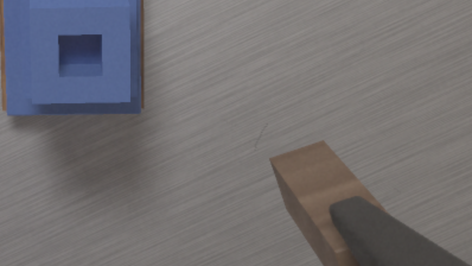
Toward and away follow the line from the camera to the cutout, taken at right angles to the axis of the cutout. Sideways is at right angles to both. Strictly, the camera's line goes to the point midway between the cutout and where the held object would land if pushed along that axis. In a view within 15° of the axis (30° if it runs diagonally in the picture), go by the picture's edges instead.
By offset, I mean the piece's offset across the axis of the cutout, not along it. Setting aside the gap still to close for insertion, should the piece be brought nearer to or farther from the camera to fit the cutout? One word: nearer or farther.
nearer
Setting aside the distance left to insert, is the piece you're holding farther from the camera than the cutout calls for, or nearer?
Farther
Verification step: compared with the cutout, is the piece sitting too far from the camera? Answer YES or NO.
YES
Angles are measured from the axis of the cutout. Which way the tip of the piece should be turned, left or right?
It should be turned to the right.
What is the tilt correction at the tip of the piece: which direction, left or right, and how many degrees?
Right, 2°
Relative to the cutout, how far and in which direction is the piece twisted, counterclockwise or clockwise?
It's twisted 18° counterclockwise.
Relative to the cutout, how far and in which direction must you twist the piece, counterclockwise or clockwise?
Twist it 18° clockwise.
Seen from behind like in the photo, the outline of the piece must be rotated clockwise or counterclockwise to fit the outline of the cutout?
clockwise
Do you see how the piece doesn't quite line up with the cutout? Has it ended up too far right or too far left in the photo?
It's ended up too far right.
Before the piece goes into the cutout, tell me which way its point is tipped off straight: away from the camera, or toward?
Away
